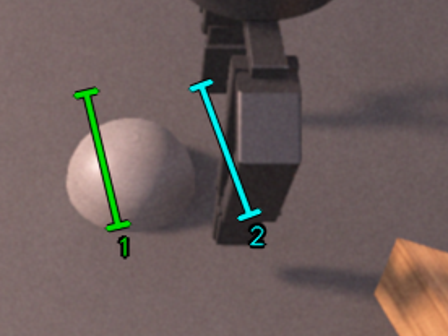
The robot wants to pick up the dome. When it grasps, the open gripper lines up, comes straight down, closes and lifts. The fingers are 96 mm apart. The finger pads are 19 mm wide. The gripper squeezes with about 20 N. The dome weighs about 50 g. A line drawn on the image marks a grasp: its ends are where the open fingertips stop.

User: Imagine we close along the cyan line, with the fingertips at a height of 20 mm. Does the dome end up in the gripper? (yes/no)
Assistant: no
